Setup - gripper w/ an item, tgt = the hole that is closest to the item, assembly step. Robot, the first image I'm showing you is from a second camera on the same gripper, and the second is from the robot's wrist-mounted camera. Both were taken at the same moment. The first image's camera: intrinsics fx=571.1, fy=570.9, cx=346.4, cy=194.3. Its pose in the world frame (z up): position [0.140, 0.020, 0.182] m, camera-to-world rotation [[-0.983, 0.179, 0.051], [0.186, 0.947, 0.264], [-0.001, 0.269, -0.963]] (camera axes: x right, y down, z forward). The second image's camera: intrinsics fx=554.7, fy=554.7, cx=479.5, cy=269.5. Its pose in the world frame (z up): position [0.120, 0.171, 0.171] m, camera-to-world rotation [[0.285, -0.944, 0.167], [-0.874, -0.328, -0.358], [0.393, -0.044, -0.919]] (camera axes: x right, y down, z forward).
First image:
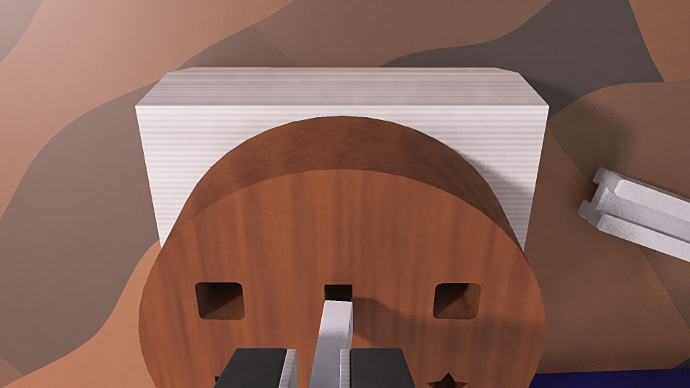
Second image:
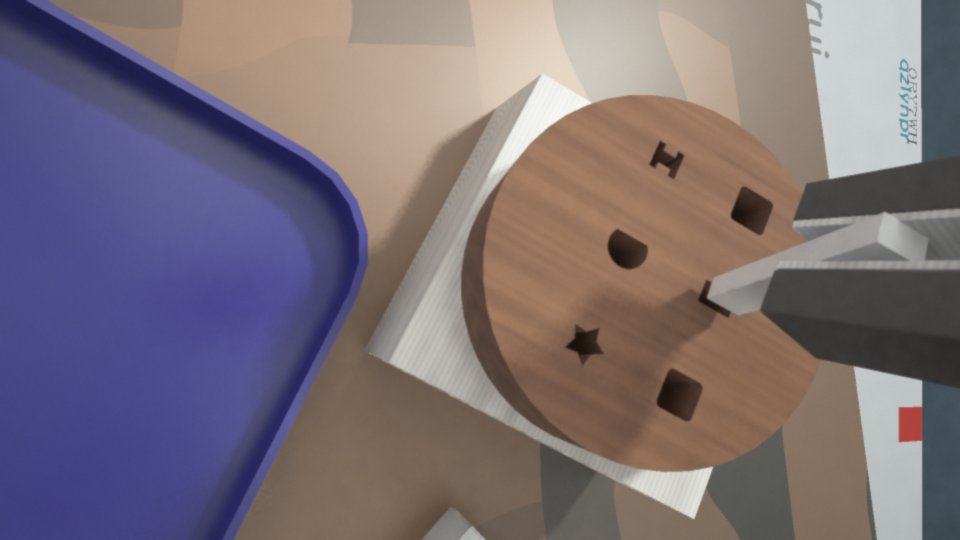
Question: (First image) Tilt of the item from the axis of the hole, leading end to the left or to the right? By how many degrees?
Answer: right, 5 deg
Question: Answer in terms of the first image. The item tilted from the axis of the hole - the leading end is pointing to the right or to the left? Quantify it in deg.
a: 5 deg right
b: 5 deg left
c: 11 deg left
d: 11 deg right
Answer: a
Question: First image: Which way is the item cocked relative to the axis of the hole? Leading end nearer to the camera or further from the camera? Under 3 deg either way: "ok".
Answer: ok
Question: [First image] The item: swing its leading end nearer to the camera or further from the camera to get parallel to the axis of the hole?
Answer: further
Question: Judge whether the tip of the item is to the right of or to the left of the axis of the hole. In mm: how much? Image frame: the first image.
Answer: 0 mm
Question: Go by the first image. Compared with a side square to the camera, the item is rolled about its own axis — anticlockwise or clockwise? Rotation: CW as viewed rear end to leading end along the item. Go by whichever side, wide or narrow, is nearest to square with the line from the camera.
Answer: anticlockwise
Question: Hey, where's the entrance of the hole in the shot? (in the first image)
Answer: (338, 301)
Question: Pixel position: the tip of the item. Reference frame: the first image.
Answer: (339, 317)
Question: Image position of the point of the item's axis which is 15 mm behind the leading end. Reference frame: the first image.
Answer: (330, 374)
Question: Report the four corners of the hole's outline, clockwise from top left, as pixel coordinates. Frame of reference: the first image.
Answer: (324, 284), (352, 284), (352, 317), (324, 317)
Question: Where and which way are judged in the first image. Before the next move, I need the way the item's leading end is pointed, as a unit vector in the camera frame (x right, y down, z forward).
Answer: [0.09, -0.50, 0.86]
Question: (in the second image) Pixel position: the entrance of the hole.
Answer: (717, 298)
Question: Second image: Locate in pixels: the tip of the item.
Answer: (726, 296)
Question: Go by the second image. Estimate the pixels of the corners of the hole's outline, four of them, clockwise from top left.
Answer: (706, 279), (736, 296), (728, 318), (697, 300)
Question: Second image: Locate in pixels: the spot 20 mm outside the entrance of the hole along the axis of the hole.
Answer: (778, 288)
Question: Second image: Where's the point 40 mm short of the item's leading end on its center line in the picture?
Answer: (883, 245)
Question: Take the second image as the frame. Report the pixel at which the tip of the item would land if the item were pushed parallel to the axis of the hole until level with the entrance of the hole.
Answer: (714, 298)
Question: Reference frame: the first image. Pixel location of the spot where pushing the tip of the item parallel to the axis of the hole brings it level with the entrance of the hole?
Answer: (339, 303)
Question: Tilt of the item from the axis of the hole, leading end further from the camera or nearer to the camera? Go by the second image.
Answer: nearer
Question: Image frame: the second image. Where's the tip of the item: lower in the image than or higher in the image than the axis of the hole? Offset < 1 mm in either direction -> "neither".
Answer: neither
